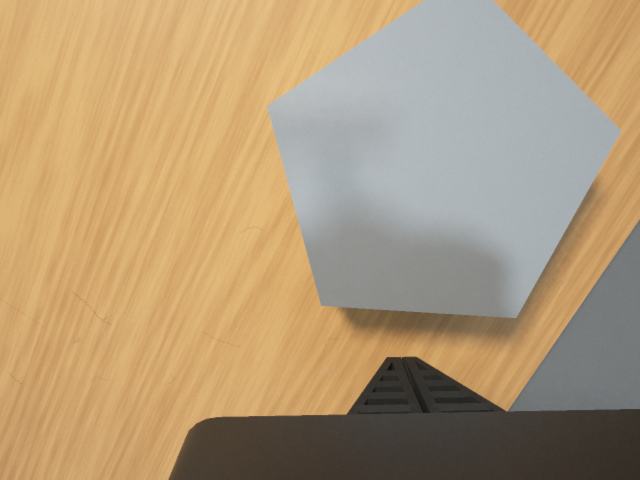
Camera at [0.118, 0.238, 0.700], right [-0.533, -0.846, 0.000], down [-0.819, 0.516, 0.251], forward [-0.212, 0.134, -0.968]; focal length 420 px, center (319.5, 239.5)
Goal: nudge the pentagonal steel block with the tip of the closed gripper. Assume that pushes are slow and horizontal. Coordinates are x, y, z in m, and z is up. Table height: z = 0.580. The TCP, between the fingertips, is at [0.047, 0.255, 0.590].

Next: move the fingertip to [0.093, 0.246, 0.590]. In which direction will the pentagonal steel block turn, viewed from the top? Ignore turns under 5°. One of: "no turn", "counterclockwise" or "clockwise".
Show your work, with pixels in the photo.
The push goes from [400, 373] to [348, 227].
In the photo, it goes mostly up.
The center of mass is at [427, 172].
The push's line passes left of the center of mass.
Pushing up, left of the center of mass, turns it clockwise.
Answer: clockwise
